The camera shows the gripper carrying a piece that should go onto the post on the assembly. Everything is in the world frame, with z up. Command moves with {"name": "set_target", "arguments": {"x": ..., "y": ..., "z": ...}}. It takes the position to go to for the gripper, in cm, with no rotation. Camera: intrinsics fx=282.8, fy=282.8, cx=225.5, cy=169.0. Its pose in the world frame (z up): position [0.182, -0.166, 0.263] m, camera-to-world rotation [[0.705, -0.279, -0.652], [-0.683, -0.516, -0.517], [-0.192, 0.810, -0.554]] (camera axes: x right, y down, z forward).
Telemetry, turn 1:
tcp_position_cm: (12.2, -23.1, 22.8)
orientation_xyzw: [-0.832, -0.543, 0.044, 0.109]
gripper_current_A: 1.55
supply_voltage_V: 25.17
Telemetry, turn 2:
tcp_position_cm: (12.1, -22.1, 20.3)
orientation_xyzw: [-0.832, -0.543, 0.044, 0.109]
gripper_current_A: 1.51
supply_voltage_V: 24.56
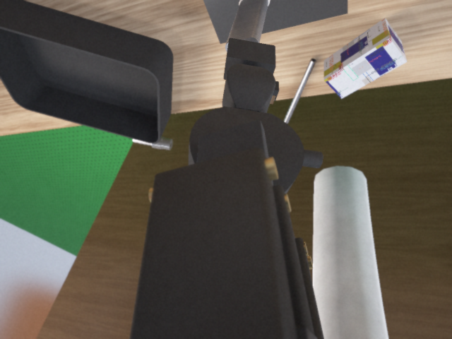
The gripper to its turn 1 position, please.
{"name": "set_target", "arguments": {"x": 12.2, "y": -23.1, "z": 22.8}}

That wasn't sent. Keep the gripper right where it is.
{"name": "set_target", "arguments": {"x": 12.1, "y": -22.1, "z": 20.3}}
